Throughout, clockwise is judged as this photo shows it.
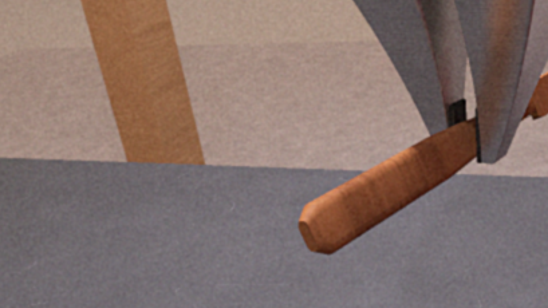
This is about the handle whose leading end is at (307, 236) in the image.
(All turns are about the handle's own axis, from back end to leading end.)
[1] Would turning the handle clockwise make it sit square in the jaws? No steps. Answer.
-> Yes
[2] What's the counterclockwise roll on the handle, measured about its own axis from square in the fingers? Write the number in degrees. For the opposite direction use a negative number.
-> 23
